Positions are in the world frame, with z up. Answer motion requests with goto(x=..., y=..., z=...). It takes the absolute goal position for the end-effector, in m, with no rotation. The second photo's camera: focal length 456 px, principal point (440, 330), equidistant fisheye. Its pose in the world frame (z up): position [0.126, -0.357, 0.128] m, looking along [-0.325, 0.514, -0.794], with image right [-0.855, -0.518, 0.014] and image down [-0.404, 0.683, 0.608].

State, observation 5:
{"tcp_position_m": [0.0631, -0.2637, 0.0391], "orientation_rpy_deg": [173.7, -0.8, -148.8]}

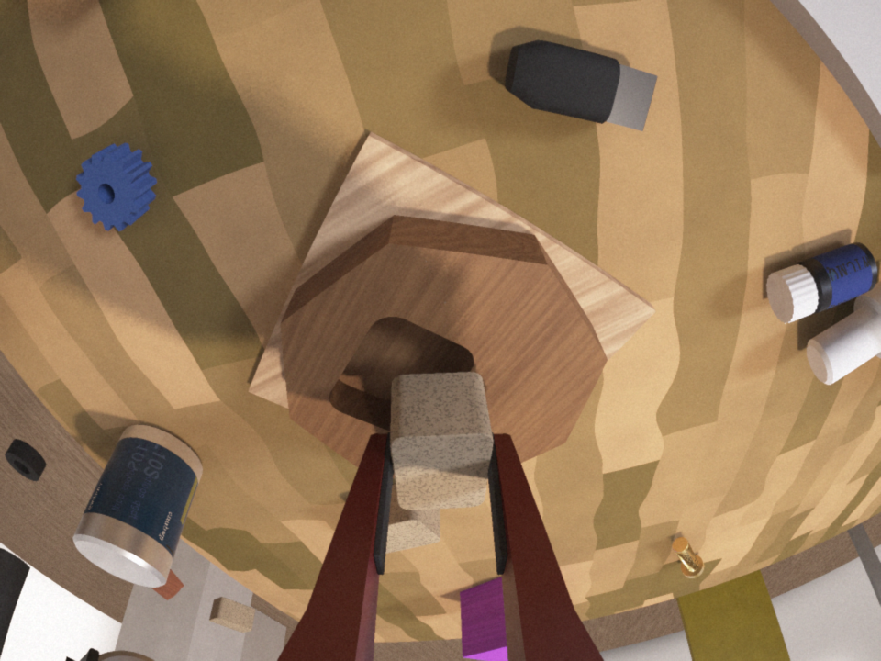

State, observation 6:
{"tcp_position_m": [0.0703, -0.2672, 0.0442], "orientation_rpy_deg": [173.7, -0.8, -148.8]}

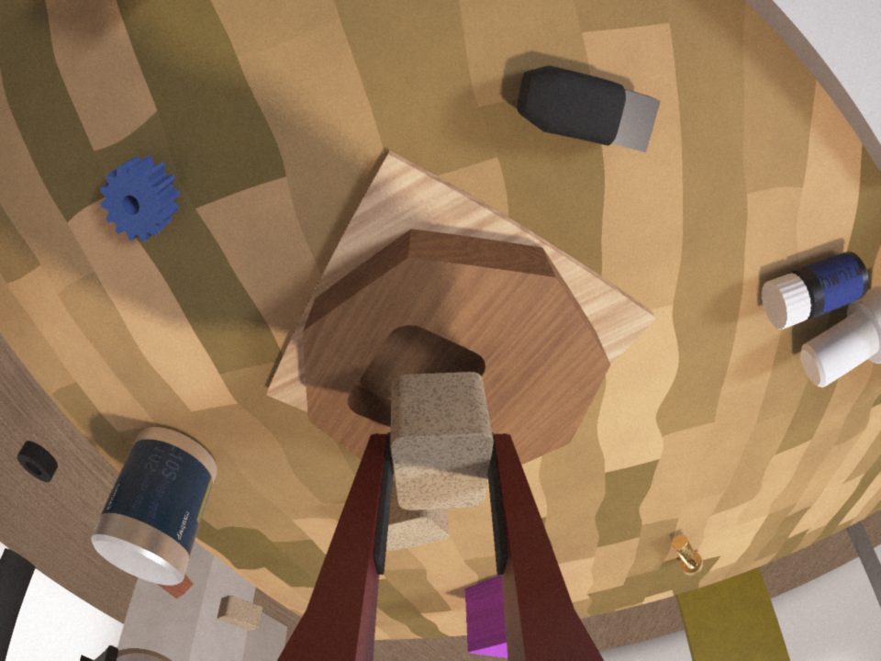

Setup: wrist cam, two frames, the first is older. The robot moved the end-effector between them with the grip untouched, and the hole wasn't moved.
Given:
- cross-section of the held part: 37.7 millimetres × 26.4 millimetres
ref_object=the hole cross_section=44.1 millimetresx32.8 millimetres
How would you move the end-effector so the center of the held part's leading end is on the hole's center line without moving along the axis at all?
goto(x=0.0785, y=-0.2660, z=0.0442)

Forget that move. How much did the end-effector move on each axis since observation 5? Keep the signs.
[0.0072, -0.0035, 0.0051]

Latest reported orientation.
[173.7, -0.8, -148.8]

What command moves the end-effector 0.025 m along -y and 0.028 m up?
goto(x=0.0703, y=-0.2922, z=0.0722)
